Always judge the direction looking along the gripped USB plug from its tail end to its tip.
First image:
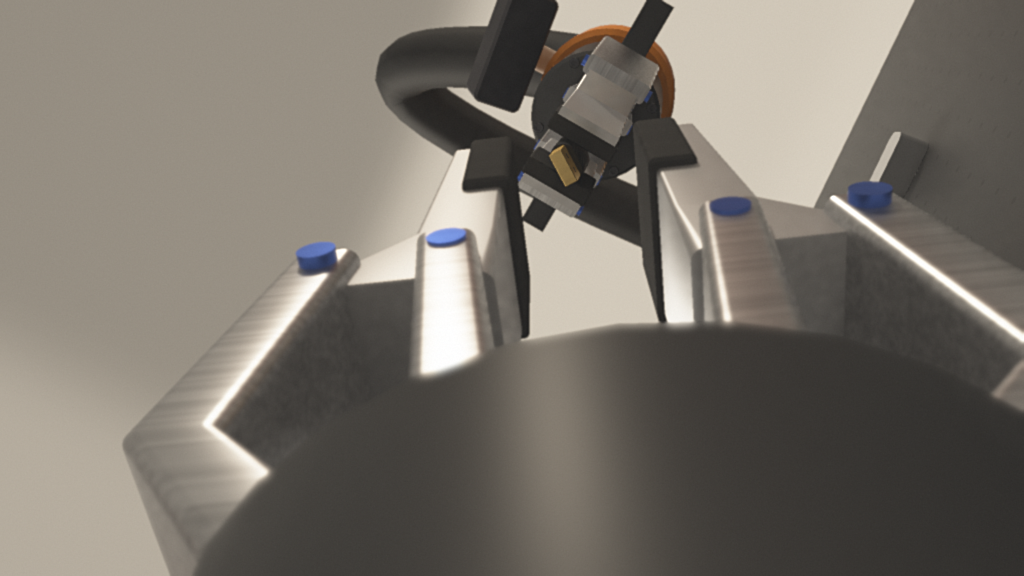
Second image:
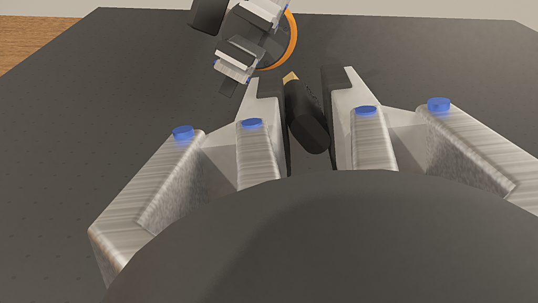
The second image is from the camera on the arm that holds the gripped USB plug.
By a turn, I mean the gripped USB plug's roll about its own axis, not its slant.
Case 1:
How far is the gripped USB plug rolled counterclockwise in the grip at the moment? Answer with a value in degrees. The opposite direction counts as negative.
32
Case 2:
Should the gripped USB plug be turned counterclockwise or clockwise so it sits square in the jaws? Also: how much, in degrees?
32 degrees clockwise
